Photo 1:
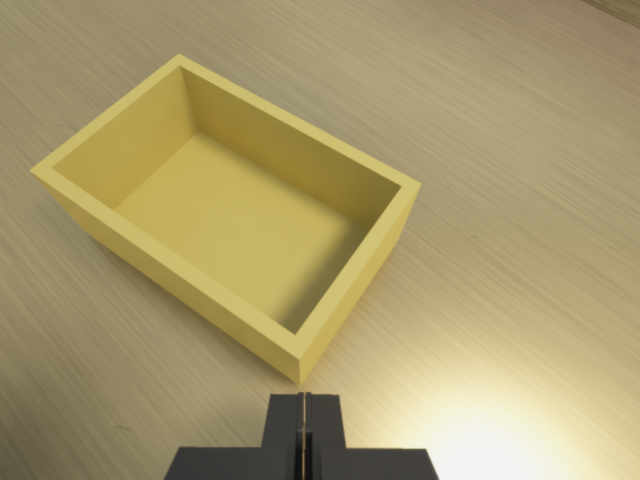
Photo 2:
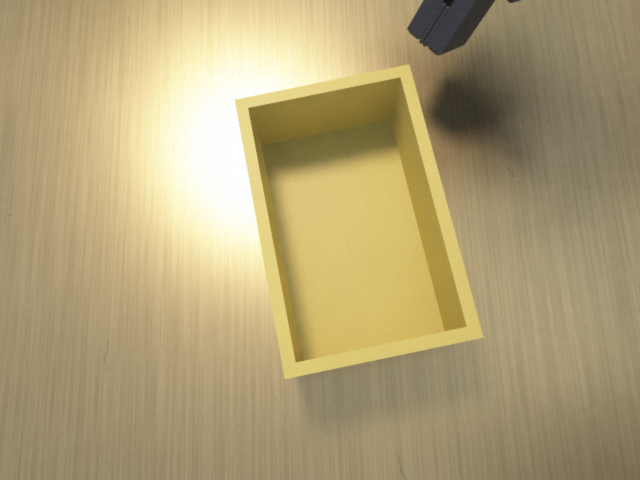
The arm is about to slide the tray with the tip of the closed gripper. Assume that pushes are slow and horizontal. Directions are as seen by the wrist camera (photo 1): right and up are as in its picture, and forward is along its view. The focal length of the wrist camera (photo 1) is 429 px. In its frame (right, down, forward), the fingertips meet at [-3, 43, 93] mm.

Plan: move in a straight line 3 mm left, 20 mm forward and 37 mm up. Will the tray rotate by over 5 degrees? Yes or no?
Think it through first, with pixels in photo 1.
The push goes from [304, 436] to [295, 261].
In photo 1, it goes mostly up.
The center of mass is at [237, 216]. Projected to the push's height, it's at [229, 186].
The push's line passes right of the center of mass.
Pushing up, right of the center of mass, turns it counterclockwise.
Answer: Yes

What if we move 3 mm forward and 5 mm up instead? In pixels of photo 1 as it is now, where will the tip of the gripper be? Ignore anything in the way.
[304, 408]

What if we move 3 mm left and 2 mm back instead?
[291, 441]

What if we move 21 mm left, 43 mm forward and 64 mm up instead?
[243, 172]

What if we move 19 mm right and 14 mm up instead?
[390, 374]
